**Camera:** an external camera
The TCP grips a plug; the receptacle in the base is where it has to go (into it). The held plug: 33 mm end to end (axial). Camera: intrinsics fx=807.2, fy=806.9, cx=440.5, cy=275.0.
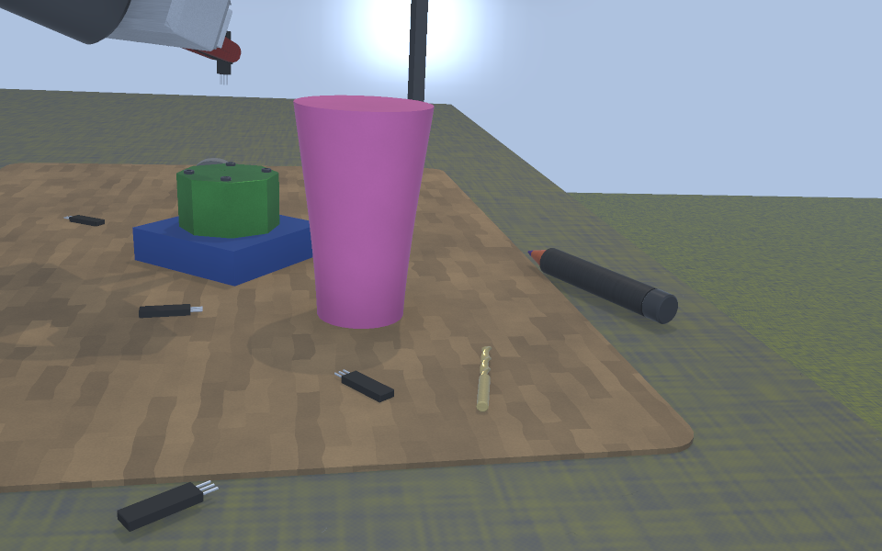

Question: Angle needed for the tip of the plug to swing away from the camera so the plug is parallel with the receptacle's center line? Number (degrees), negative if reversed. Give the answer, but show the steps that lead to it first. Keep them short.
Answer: If it were straight, the plug would be seen about 85° from end-on
It's seen about 86° from end-on
Its back end leans 86 - 85 = 1° farther from the camera, so its tip points closer to the camera
Final answer: 1

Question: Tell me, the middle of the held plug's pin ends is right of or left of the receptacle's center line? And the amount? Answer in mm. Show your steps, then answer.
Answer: Tip at (223, 84), receptacle at (221, 169)
Gap along the axis ≈ 55.0 mm
Pushed straight in, it lands at (226, 171)
Its miss has a component of 5.3 px right
Scale that way ≈ 1.59 px/mm
Offset = 5.3 / 1.59 = 3.3 mm
Final answer: right, 3.3 mm
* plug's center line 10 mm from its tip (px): (223, 68)
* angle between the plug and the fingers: 70°
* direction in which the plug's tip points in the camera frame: [-0.07, 0.96, 0.28]
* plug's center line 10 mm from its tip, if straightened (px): (223, 68)
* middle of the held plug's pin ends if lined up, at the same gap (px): (218, 83)
